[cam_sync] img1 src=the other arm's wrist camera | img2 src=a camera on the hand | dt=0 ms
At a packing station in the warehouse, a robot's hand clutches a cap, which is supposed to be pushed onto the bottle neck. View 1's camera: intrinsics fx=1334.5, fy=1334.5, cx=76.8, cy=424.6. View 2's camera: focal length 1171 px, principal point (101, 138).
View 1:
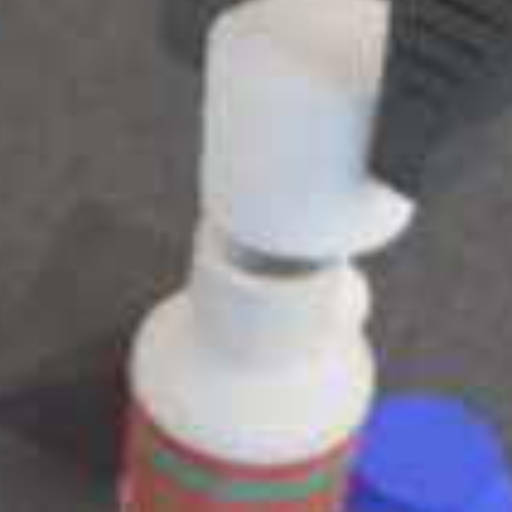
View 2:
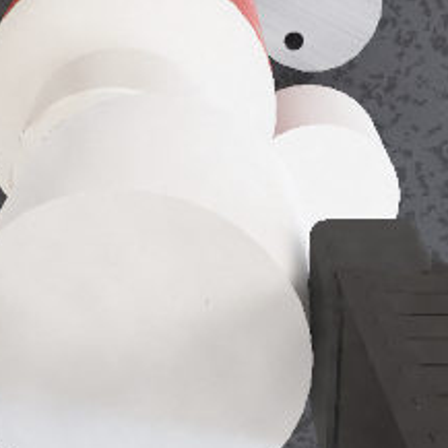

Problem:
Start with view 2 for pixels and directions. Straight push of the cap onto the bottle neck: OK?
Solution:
Not yet. Swing the cap's back end 4 degrees right, pivoting on its leading end. Shift the cap 5.2 mm left. Then push it straight on.
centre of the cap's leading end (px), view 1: (305, 198)
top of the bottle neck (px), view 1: (272, 239)
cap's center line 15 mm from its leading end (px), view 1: (315, 109)
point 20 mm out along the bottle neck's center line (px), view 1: (290, 132)
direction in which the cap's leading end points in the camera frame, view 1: [0.03, 0.73, 0.69]
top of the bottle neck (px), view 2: (113, 189)
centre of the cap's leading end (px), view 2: (156, 232)
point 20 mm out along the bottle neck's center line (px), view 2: (101, 266)
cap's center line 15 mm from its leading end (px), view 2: (140, 299)
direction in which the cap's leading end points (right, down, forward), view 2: [0.14, -0.34, 0.93]
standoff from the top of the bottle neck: 11.3 mm
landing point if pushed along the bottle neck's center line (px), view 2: (158, 191)
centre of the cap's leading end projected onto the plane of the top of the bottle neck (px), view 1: (295, 256)
